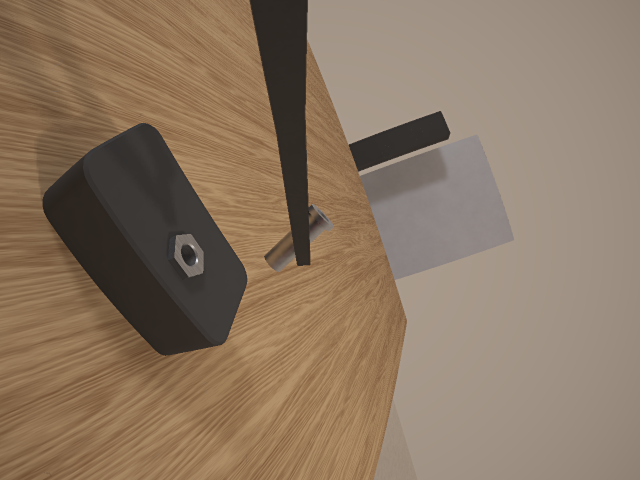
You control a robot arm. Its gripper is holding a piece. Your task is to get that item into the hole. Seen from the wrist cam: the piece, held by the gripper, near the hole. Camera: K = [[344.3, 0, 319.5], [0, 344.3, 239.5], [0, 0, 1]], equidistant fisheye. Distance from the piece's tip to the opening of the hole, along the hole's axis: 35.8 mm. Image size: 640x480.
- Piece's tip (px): (272, 263)
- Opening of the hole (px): (189, 254)
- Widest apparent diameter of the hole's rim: 23 px
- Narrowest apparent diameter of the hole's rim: 14 px
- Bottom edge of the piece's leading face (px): (280, 271)
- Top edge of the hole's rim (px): (186, 243)
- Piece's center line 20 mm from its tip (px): (314, 223)
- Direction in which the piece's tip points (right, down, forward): [-0.72, 0.67, 0.19]
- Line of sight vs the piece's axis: 71°
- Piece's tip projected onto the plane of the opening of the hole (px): (194, 289)

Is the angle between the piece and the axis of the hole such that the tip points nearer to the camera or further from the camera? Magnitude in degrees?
Nearer, 6°

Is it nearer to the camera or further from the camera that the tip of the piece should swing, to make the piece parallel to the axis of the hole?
Further

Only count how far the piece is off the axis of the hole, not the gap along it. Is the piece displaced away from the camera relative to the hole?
No

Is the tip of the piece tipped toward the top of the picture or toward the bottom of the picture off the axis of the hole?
Down

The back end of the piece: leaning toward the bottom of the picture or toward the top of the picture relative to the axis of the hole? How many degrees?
Up, 23°

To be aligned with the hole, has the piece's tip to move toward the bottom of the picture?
No

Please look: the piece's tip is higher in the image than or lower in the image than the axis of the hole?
Lower
